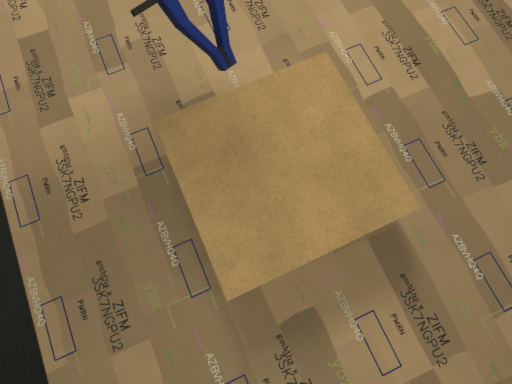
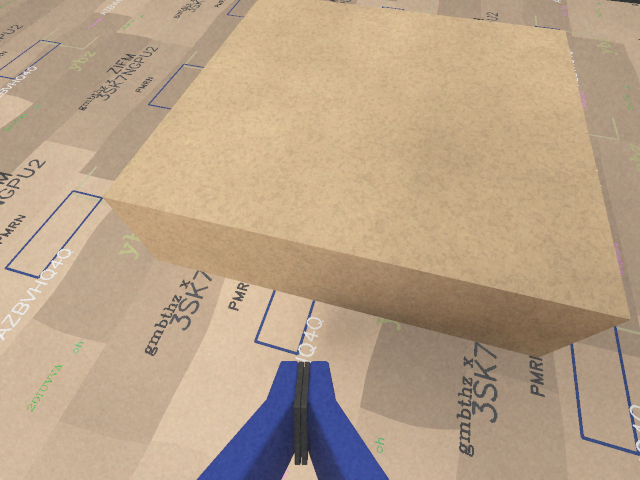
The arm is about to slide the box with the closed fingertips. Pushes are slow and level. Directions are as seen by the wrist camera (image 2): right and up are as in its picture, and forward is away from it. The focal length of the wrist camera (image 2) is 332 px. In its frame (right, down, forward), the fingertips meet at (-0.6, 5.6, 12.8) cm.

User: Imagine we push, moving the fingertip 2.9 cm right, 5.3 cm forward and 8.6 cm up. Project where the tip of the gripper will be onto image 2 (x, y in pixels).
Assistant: (362, 186)

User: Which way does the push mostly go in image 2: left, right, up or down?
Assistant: up

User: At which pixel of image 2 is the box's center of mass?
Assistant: (372, 139)

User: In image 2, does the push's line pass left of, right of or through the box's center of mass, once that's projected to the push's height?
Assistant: Through it

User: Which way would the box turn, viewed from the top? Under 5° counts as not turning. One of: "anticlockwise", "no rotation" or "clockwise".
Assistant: no rotation
